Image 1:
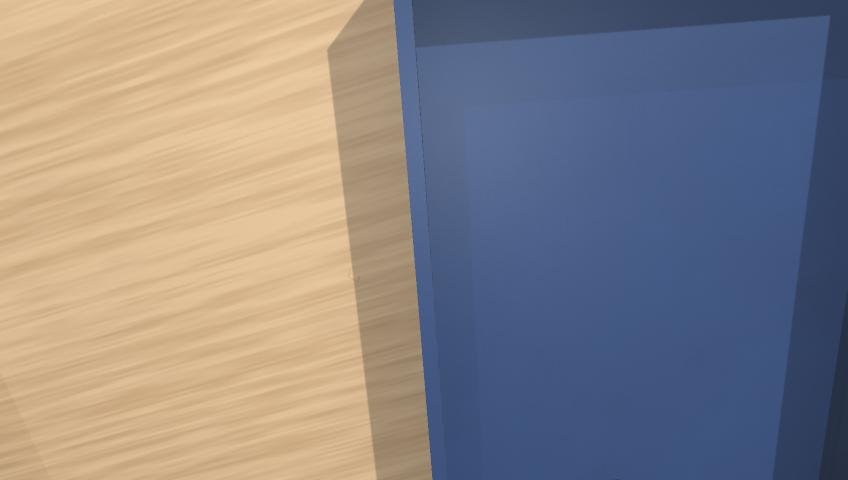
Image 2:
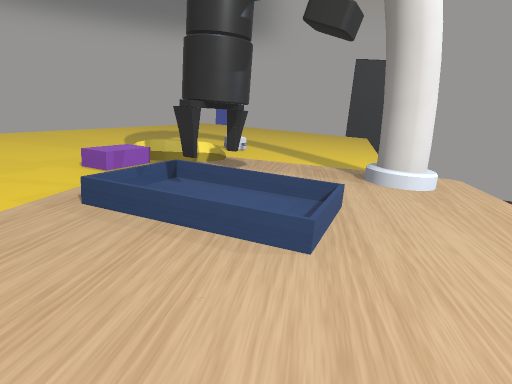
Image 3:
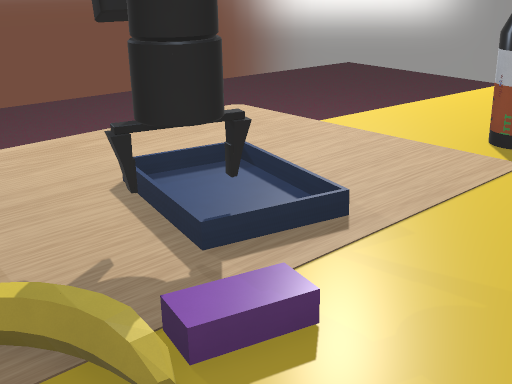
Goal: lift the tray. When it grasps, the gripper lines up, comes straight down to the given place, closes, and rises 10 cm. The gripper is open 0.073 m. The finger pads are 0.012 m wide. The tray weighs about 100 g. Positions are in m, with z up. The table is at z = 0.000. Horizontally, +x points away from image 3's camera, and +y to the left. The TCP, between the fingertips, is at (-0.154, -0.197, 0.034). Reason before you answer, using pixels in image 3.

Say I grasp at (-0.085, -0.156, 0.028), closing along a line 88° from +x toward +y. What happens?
Open fingertips: (103, 165) and (187, 165)
Their height above the table: 0.028 m
Way in: clear.
Between the pads: nothing. They close 0.006 m short of it.
Answer: The fingers miss it, and close on air.
